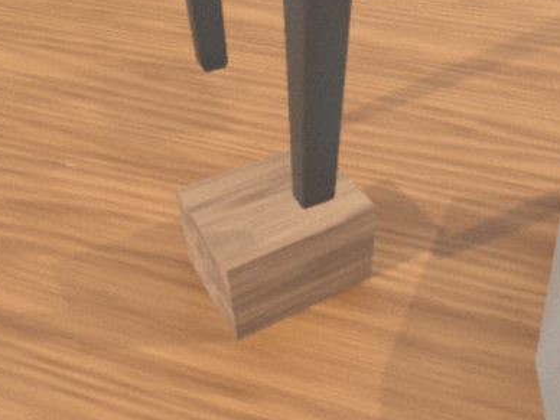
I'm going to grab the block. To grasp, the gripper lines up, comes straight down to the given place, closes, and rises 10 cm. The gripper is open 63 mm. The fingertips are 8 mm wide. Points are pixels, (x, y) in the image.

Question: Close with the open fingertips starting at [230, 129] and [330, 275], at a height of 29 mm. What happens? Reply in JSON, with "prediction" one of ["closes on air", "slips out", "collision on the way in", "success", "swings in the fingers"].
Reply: {"prediction": "closes on air"}
